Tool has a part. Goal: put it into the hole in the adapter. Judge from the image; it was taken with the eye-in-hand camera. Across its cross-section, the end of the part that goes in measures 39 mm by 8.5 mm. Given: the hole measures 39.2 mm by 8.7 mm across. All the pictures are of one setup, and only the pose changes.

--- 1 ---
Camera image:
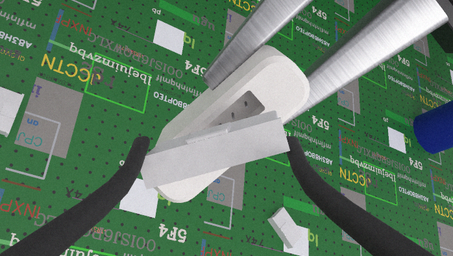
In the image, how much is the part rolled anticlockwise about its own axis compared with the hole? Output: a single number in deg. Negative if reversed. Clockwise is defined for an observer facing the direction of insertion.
-25

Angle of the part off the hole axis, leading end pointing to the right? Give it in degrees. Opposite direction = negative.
6

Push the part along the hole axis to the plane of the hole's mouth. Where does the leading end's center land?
(220, 131)

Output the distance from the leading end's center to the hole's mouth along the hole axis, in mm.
9.6 mm

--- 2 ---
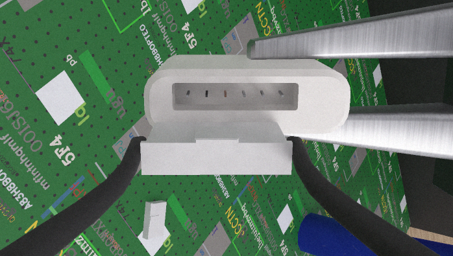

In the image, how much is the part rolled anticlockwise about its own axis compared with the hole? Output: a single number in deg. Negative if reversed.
0

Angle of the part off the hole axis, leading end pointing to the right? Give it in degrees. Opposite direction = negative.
0

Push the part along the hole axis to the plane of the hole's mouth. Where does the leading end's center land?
(216, 134)

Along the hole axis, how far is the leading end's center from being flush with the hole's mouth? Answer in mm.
Unclear when looking along the axis: probably 0 to 12 mm. A side view would help.

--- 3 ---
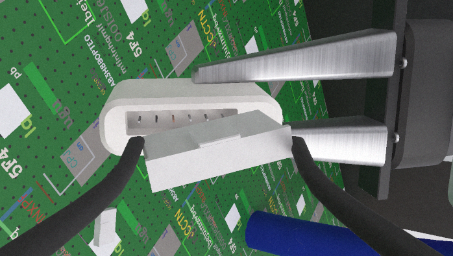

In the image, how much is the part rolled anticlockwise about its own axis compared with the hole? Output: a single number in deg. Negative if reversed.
10

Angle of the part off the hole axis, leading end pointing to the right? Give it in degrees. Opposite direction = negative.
-8

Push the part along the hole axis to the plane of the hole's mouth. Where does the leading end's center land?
(199, 122)

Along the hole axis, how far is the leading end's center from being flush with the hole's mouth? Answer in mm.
Unclear when looking along the axis: probably 12 to 30 mm. A side view would help.

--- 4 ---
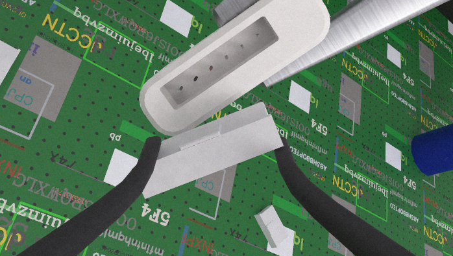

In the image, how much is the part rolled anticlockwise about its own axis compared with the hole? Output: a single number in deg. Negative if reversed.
-12

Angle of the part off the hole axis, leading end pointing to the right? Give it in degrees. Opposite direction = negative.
1

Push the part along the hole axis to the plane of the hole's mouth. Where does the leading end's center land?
(210, 135)

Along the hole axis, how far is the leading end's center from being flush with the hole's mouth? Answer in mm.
Unclear when looking along the axis: probably 0 to 12 mm. A side view would help.

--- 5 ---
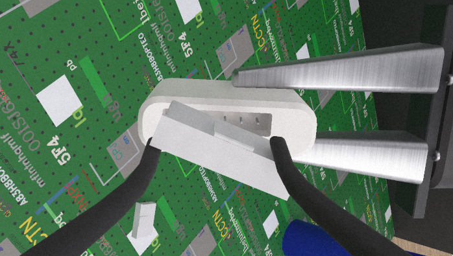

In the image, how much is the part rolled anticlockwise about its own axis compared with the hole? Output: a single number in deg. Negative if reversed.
-21

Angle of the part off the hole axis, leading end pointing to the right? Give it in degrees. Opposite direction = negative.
0

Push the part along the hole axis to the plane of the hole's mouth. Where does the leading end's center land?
(223, 120)

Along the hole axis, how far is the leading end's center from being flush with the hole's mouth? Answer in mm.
Unclear when looking along the axis: probably 15 to 33 mm. A side view would help.

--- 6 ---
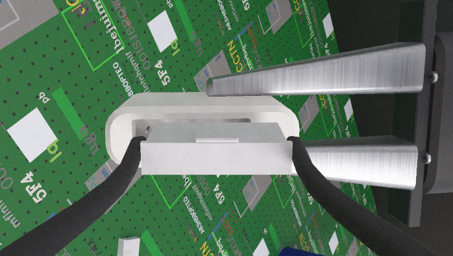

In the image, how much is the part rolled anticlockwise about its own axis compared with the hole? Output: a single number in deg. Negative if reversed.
0

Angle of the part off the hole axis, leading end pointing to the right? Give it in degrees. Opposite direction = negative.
3

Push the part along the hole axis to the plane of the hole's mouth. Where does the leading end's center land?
(215, 131)

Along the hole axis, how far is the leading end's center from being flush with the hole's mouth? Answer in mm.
Unclear when looking along the axis: probably 3 to 19 mm. A side view would help.

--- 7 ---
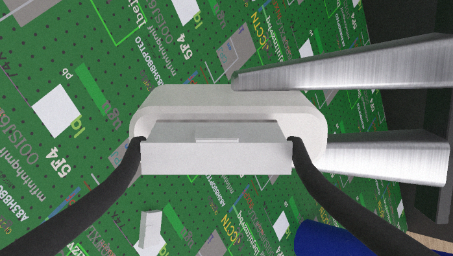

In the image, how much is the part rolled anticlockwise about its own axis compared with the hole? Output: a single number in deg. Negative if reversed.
0

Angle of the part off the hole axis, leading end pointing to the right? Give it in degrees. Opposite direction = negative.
0

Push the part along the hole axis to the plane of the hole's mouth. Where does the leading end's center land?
(216, 132)

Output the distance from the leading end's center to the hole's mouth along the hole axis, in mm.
3.1 mm

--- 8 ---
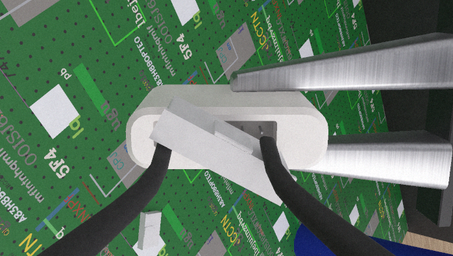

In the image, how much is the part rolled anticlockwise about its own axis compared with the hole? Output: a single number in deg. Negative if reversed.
-29

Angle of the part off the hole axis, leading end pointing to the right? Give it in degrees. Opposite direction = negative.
0

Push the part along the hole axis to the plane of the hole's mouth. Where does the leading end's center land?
(222, 134)

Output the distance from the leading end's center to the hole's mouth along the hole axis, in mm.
0.2 mm
